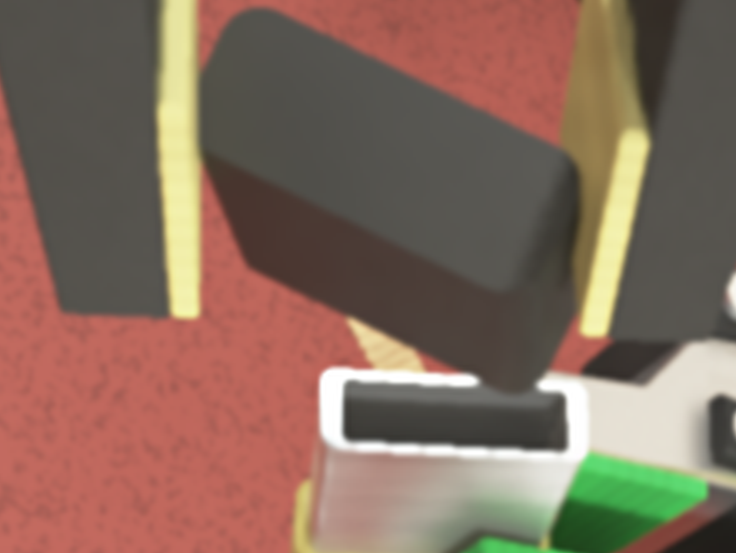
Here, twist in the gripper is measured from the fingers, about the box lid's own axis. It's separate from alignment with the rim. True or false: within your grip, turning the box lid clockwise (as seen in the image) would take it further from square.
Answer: True

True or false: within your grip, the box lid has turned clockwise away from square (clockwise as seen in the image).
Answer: True

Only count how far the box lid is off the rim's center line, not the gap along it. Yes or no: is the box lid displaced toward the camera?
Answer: No

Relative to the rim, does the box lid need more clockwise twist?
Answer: No.

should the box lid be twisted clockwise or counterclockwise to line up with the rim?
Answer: counterclockwise

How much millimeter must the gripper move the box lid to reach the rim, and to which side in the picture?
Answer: 7 mm to the right

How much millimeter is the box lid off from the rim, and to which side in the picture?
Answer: 7 mm to the left

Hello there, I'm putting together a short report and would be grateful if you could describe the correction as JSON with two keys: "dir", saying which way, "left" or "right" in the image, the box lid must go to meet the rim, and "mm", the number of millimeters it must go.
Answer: {"dir": "right", "mm": 7}

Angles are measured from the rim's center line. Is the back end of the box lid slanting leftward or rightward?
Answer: It slants leftward.

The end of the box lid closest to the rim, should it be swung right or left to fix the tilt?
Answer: It should be swung left.

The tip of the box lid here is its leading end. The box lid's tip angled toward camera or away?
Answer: away

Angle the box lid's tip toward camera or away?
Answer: toward

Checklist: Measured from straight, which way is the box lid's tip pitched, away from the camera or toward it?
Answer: The tip is pitched 10° away from the camera.
